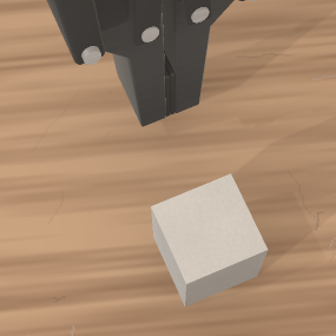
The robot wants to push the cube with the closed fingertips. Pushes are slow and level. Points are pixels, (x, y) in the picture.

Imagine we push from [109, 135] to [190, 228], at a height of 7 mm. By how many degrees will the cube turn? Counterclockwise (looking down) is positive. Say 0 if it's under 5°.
0
